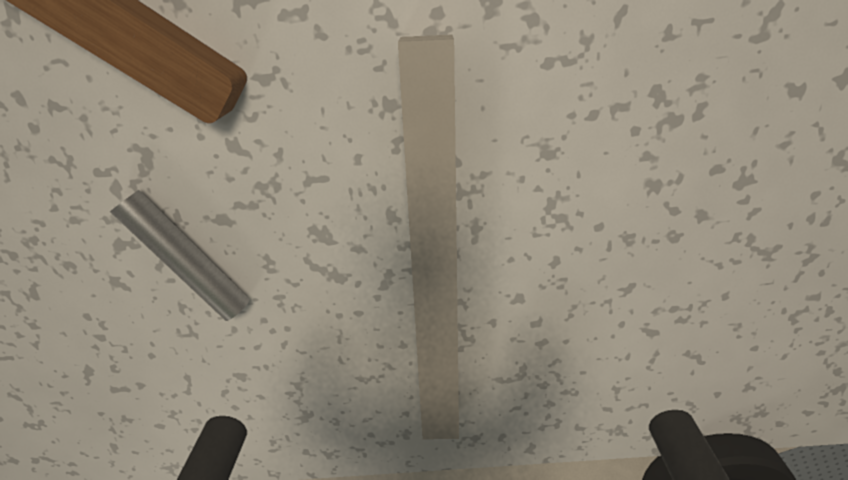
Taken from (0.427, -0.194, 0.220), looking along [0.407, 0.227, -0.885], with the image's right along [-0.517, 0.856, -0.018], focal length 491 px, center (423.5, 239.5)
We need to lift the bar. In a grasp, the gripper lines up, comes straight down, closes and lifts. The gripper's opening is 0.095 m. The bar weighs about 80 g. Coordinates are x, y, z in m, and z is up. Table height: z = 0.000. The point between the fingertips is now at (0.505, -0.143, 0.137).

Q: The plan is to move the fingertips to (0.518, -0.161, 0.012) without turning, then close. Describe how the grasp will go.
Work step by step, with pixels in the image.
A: Open fingertips: (290, 215) and (494, 210)
Their height above the table: 0.012 m
Way in: clear.
The fingers overlap it by 0.007 m from their tips.
Width at the pads: 0.020 m
Once gripped, the pads press on it about 5° from head-on.
Weight: about 80 g
Center of mass: (434, 272), 0.034 m horizontally from the middle of where it's gripped
The pads can hold that.
Answer: It's held firmly, and lifts cleanly.
